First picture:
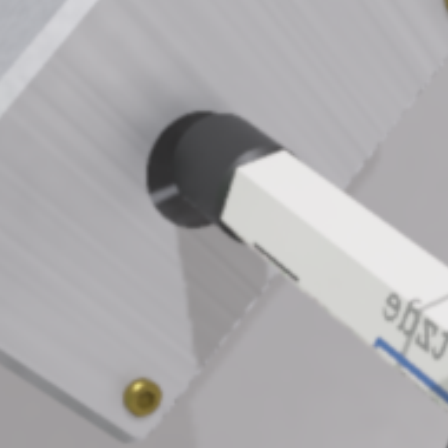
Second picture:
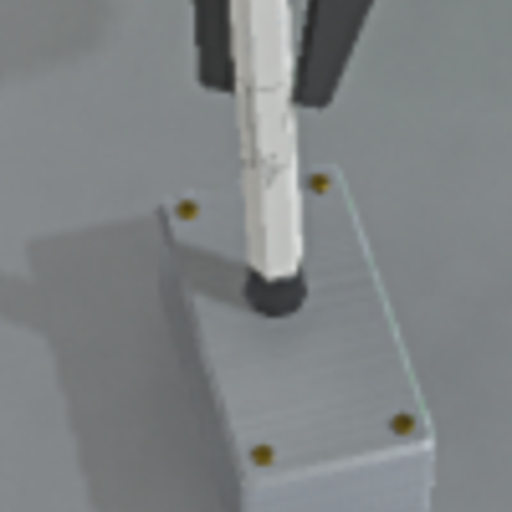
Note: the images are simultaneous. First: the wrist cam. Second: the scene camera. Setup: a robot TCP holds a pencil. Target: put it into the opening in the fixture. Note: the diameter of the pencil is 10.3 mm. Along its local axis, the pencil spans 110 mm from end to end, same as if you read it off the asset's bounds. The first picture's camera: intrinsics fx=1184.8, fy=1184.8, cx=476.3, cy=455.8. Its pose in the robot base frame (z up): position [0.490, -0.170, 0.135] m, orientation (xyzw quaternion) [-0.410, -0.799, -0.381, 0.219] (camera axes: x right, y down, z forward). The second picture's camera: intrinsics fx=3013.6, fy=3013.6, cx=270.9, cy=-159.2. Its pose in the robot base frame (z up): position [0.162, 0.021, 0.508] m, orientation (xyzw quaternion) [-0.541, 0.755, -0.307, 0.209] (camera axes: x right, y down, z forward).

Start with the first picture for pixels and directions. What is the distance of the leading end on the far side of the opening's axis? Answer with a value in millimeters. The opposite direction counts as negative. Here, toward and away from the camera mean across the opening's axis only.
0
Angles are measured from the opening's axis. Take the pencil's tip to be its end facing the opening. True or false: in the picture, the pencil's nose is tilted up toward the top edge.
True
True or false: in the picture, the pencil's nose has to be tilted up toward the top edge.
False
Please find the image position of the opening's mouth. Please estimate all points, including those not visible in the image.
(200, 170)
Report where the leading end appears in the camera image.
(213, 158)
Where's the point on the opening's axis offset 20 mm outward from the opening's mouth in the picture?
(312, 231)
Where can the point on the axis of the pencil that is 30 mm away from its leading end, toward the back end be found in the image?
(378, 286)
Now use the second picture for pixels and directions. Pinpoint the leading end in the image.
(278, 296)
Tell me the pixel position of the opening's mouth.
(275, 290)
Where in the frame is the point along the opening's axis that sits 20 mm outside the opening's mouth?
(277, 228)
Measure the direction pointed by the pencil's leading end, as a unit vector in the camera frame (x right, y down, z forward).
[0.04, 0.75, 0.66]
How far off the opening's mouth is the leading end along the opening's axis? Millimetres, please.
1 mm
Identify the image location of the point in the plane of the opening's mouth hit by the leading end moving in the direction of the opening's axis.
(277, 298)
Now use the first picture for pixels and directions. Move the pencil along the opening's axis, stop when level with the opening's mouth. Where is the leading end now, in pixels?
(210, 156)
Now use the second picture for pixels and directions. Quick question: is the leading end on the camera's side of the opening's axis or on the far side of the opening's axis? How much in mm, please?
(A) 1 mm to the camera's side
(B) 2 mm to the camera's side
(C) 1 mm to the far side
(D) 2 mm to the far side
B
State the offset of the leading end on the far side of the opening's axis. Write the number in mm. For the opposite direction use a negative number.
-2
